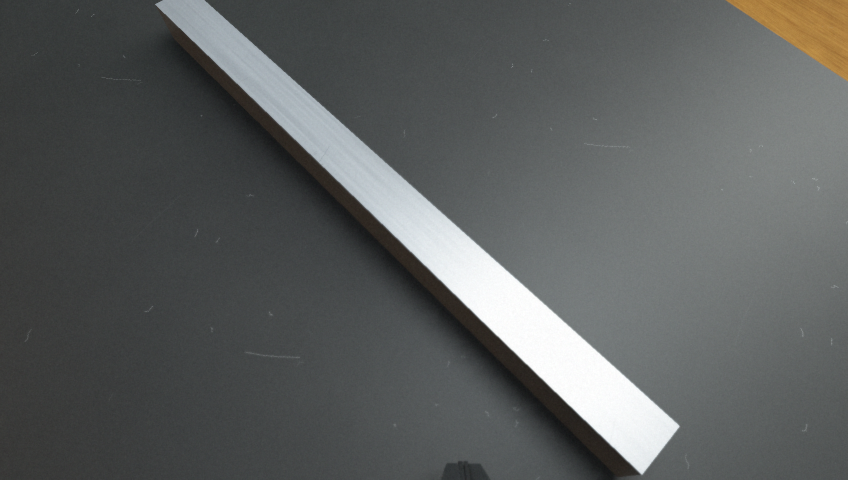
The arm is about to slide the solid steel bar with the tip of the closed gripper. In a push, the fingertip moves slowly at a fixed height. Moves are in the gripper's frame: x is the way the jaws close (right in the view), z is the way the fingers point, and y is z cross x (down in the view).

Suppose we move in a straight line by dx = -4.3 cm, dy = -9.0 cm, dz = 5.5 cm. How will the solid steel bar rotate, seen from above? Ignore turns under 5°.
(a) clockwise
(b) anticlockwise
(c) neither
c

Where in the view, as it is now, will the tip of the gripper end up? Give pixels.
[337, 163]
